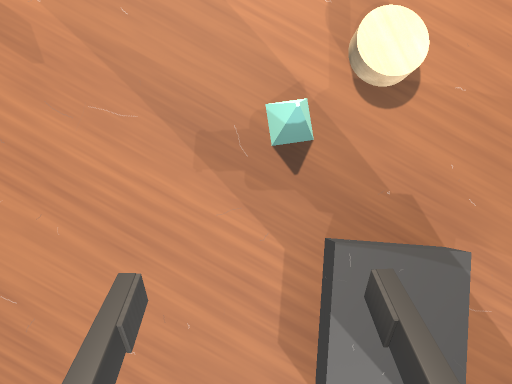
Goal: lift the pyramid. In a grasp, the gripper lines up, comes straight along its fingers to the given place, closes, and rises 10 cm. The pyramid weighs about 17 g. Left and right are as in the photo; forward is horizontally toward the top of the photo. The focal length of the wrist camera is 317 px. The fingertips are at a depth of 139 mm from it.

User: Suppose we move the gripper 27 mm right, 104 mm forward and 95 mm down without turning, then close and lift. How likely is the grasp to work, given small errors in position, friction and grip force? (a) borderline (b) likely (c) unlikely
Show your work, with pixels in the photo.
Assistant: Open fingertips: (224, 114) and (353, 113)
Their height above the table: 15 mm
Way in: clear.
The fingers overlap it by 21 mm from their tips.
Width at the pads: 25 mm
Once gripped, the pads press on it about 20° from head-on.
Weight: about 17 g
Center of mass: (291, 117)
The pads can hold that.
Answer: b

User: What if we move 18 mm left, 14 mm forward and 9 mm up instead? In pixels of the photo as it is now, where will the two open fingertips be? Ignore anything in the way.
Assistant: (95, 258) and (332, 254)

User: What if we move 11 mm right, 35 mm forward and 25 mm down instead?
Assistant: (184, 205) and (369, 203)

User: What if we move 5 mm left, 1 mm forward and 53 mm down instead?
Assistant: (165, 263) and (325, 260)
